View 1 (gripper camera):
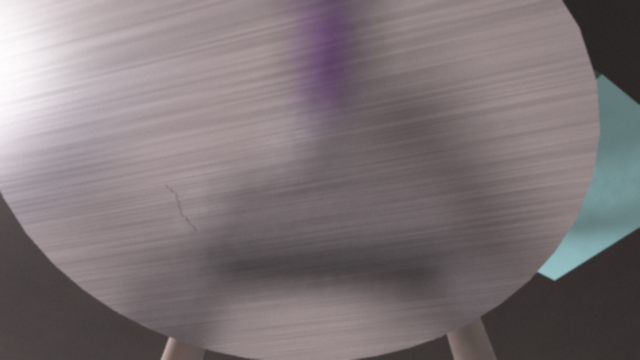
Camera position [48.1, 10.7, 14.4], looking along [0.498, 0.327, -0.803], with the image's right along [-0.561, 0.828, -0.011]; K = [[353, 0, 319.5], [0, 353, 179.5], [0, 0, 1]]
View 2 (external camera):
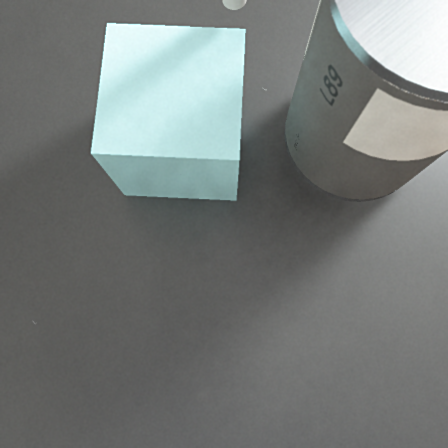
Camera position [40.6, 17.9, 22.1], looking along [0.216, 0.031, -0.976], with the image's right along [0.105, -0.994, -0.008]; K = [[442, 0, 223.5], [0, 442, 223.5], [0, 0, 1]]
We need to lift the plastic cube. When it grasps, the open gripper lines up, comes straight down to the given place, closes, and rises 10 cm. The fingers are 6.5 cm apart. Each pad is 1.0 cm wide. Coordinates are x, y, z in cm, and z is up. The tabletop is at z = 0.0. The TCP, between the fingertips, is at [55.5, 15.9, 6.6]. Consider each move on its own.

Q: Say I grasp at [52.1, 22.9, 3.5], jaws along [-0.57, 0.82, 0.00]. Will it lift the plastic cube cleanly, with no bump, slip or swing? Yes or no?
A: No

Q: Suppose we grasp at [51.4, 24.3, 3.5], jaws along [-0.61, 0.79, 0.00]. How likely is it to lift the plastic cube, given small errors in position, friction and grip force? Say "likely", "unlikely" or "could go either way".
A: unlikely
